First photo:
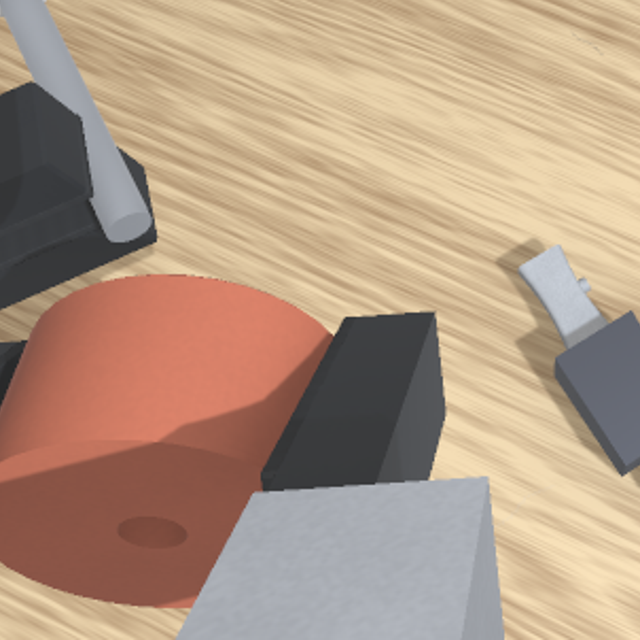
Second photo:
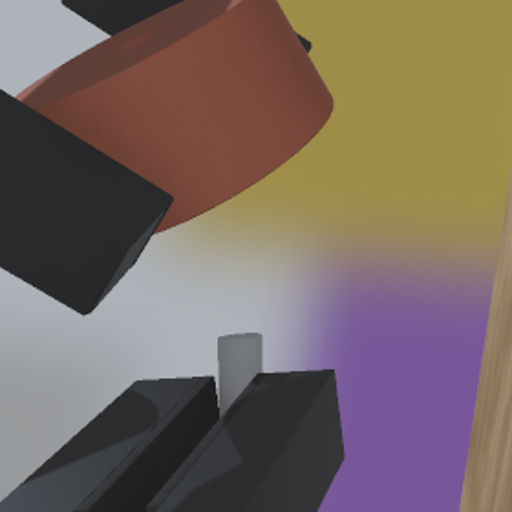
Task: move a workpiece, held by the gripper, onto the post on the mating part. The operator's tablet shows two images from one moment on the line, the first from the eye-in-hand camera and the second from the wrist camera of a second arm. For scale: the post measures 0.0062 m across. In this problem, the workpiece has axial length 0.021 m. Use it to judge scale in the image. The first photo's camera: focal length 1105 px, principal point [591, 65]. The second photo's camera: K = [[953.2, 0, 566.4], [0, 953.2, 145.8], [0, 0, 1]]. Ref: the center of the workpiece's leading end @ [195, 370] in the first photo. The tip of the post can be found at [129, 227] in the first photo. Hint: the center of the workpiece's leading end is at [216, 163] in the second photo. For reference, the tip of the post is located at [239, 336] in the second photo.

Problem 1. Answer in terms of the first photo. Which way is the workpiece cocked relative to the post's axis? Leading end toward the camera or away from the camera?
Away
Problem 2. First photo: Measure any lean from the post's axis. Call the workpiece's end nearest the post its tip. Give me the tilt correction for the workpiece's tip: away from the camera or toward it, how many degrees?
Toward the camera, 13°
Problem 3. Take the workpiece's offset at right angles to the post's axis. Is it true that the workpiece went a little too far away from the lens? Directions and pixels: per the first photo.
No
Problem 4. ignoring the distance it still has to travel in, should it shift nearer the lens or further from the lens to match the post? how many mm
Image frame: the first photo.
further from the lens, 3.2 mm
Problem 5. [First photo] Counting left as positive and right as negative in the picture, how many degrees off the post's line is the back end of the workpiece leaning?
32°
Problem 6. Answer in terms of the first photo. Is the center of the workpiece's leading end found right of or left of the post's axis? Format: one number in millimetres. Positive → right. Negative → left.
-0.3
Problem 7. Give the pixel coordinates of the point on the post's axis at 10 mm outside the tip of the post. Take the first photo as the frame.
[156, 283]
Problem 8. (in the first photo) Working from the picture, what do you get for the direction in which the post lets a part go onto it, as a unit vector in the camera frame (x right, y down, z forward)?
[-0.56, -0.69, 0.47]
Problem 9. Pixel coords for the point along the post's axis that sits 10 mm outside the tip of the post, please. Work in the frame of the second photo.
[238, 268]
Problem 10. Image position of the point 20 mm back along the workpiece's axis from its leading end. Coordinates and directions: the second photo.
[139, 46]
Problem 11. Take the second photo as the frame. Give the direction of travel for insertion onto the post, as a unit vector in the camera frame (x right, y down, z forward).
[0.04, 1.00, -0.05]
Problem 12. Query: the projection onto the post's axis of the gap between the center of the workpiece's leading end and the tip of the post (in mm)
25.7 mm
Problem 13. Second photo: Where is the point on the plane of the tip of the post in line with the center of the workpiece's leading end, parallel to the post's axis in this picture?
[220, 336]
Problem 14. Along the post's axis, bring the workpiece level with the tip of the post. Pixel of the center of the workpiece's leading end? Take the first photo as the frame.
[121, 217]
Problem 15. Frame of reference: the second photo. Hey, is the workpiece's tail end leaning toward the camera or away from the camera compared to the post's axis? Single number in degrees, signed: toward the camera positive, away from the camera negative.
+20
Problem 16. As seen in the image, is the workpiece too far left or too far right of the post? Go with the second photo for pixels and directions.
Too far left
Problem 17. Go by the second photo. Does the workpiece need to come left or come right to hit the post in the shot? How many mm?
Right, 2.7 mm
